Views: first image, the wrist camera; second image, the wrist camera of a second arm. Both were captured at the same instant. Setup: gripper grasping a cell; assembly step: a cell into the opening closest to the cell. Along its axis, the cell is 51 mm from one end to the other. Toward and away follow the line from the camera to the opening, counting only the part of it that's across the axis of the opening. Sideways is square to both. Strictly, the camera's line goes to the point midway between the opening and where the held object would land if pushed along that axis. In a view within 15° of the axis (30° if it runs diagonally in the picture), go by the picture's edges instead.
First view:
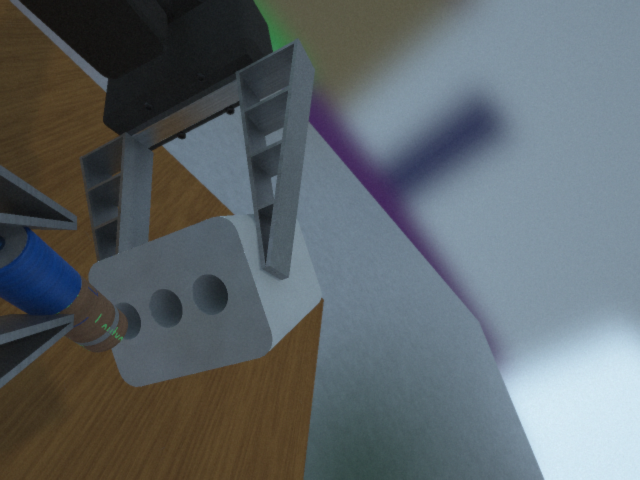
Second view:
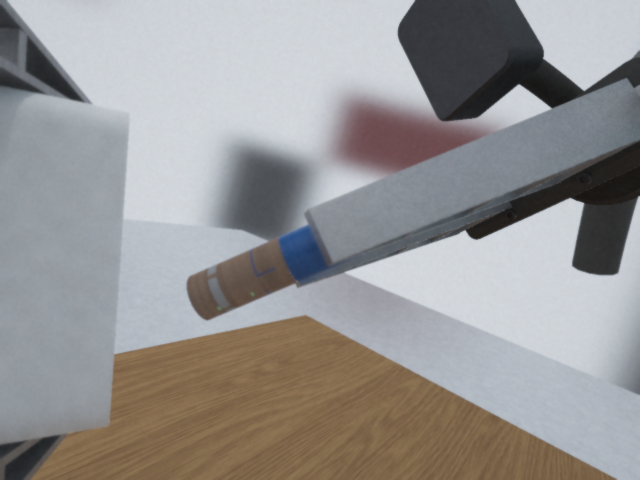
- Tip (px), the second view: (199, 297)
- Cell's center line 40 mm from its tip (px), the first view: (24, 270)
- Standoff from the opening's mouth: 21.9 mm
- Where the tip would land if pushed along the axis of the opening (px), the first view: (153, 311)
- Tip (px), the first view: (105, 330)
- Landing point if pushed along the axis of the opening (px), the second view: (115, 299)
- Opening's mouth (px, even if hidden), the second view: (116, 277)
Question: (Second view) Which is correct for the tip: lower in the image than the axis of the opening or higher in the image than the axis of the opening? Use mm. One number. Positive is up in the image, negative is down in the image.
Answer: -5.8
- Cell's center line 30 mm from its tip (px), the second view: (291, 258)
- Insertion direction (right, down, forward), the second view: [-0.87, -0.06, -0.50]
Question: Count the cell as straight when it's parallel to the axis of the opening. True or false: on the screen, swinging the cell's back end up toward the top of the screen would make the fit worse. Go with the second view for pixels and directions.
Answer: True
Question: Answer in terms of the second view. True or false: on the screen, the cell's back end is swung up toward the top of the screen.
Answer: True
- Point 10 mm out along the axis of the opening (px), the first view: (146, 316)
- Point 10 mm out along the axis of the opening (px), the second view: (156, 277)
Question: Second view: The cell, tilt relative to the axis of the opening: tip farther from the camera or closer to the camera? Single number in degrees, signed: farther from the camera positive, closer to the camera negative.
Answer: 37.5
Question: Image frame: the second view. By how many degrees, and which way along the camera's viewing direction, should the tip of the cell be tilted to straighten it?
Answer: 37.5° toward the camera
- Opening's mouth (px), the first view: (165, 308)
